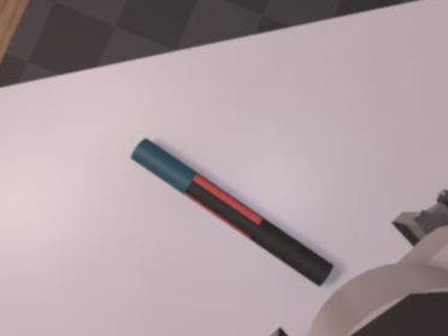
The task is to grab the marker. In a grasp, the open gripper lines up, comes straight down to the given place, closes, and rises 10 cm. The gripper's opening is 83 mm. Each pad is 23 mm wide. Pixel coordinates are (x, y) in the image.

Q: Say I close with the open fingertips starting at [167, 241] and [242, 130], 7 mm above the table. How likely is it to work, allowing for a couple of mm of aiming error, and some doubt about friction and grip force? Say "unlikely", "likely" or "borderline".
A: likely
